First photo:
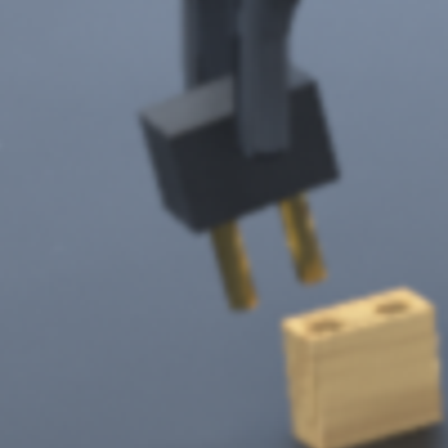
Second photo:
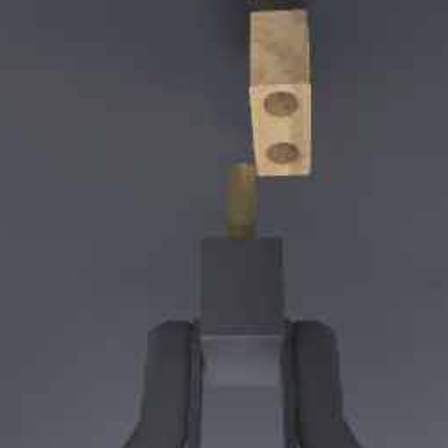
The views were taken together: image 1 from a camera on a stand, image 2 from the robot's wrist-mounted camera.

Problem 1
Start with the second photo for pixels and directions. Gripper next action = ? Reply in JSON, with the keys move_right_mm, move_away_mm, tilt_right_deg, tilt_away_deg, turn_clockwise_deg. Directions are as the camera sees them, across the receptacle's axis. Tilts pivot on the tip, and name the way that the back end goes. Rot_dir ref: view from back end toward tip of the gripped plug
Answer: {"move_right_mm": 7.3, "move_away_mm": -10.1, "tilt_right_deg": -1, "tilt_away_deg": -9, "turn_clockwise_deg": -4}
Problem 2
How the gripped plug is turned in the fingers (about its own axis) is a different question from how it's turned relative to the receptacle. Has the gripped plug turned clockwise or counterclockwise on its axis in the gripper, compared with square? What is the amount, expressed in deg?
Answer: 0°
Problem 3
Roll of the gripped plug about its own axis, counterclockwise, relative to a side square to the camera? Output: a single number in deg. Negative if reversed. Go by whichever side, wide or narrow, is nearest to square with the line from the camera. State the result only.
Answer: 0
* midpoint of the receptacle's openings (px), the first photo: (358, 314)
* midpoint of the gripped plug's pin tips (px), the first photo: (278, 291)
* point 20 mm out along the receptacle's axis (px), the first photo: (347, 194)
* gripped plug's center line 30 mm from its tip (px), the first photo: (232, 118)
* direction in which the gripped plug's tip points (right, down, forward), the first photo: [0.17, 0.82, 0.54]
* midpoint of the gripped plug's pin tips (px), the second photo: (241, 188)
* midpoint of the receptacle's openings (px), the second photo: (281, 133)
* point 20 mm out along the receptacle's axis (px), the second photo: (283, 222)
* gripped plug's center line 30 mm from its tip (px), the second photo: (242, 340)
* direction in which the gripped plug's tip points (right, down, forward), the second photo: [-0.01, -0.91, 0.41]
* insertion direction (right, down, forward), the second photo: [0.01, -0.84, 0.55]
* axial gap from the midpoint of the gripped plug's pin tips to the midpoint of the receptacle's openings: 0.0040 m
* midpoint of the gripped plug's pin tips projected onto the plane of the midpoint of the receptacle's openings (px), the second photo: (241, 172)
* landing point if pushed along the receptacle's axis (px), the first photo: (280, 314)
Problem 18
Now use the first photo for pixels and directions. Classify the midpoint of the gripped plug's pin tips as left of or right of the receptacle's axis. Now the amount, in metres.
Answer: left, 0.0121 m
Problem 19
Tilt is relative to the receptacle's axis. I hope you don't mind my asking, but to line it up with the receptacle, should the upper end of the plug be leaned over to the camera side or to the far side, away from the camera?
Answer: Far side
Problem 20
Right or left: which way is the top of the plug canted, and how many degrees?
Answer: Left, 8 degrees
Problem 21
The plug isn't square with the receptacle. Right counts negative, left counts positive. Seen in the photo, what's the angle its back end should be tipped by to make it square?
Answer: -8°
